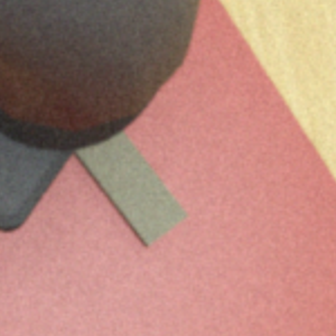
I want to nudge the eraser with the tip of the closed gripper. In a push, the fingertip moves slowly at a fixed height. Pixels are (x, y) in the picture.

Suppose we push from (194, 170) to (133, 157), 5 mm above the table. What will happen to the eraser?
It slides, and turns counterclockwise by about 20° (seen from above).
